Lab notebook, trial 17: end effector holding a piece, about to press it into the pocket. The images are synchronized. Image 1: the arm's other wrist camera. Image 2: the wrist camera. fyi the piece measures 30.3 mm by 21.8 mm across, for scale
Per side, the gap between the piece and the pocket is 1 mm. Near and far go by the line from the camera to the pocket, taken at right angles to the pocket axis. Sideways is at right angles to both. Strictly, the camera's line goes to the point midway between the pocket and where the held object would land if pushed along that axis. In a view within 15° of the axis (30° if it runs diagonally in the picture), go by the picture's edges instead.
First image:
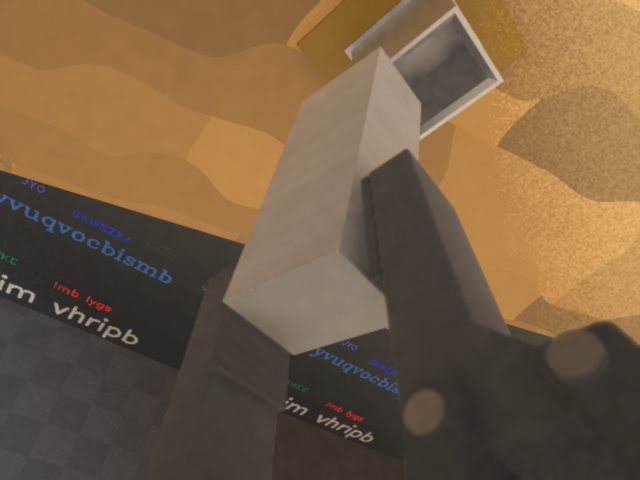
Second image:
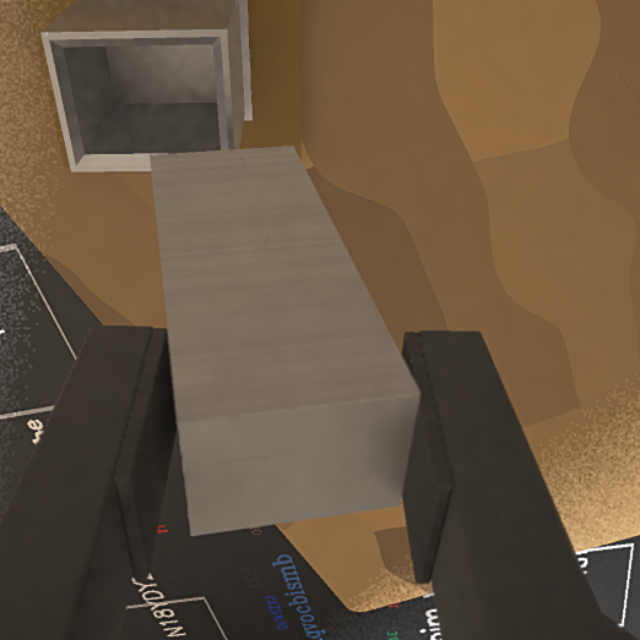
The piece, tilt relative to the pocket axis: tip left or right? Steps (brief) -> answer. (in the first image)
Tip at (360, 102)
50 mm back along its center line: (336, 206)
If it were straight, that would be at (371, 188)
The difference has a component of 40.1 px left
At about 4.2 px/mm, that's 40.1 / 4.2 = 9.5 mm
Its back end leans asin(9.5 / 50) = 11° that way, so its tip points right
Final answer: right
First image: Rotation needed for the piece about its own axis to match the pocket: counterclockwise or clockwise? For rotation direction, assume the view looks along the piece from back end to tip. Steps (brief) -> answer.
Across its tip, its midline runs from (339, 75) to (380, 127)
Matched to the pocket, that would run from (338, 75) to (381, 127)
So it's rolled about 2° clockwise
Final answer: counterclockwise
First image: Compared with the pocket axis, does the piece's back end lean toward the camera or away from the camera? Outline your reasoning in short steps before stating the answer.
Tip at (360, 102)
50 mm back along its center line: (336, 206)
If it were straight, that would be at (371, 188)
The difference has a component of 9.6 px away from the camera
At about 3.57 px/mm, that's 9.6 / 3.57 = 2.7 mm
Its back end leans asin(2.7 / 50) = 3° that way, so its tip points toward the camera
Final answer: away
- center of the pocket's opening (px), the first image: (429, 84)
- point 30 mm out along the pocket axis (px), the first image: (446, 122)
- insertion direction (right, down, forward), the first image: [0.02, -0.63, 0.78]
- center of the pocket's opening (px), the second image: (144, 105)
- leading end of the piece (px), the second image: (224, 198)
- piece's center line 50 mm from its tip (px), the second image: (261, 330)
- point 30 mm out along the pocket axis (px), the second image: (117, 157)
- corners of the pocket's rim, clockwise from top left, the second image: (60, 49), (211, 46), (220, 155), (82, 157)
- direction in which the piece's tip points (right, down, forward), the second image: [-0.18, -0.63, 0.76]
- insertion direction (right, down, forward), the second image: [0.02, -0.63, 0.78]
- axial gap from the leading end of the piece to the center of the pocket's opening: 15.1 mm
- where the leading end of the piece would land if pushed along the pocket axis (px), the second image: (229, 170)
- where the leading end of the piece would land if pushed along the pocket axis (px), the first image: (358, 84)
